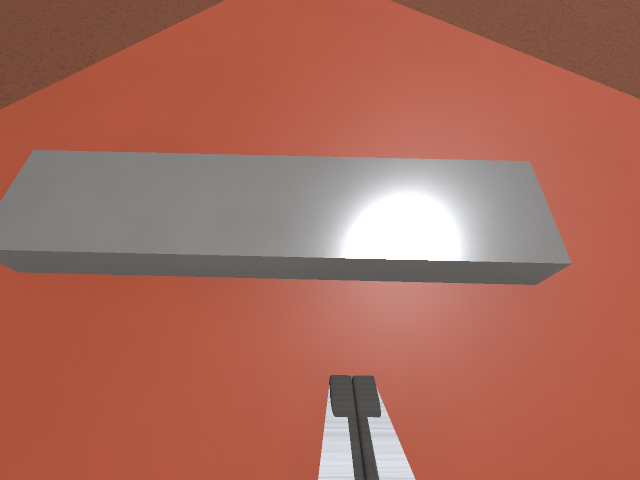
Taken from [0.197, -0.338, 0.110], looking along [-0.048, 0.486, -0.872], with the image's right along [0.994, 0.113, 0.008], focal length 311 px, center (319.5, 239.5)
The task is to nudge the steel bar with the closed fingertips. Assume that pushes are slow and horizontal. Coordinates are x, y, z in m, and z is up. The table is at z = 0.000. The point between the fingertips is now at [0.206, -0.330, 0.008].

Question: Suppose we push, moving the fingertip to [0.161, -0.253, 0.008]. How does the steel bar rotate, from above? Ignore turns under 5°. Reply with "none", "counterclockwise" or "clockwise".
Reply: none

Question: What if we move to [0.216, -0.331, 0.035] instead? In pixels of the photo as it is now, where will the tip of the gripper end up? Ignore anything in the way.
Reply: [408, 386]
